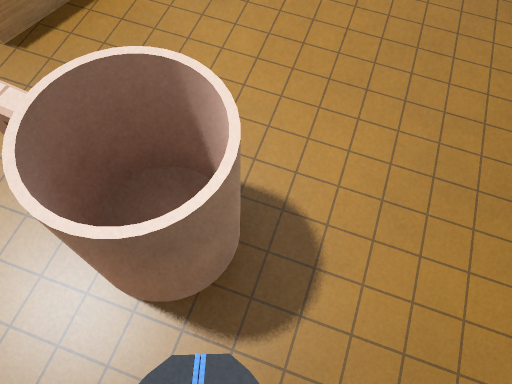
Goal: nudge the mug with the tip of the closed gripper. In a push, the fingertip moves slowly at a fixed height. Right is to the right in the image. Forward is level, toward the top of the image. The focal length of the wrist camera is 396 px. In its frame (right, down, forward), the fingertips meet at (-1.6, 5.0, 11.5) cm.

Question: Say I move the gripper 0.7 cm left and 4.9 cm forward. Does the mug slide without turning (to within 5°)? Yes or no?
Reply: No

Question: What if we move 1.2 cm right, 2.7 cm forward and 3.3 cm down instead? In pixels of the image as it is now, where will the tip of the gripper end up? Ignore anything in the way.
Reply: (243, 295)

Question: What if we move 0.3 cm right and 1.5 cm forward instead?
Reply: (214, 311)

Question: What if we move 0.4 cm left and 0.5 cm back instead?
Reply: (186, 381)

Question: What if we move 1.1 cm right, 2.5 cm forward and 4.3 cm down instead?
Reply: (239, 305)

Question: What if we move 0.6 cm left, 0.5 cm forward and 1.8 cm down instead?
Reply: (188, 349)

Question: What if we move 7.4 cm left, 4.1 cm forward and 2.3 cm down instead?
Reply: (19, 251)
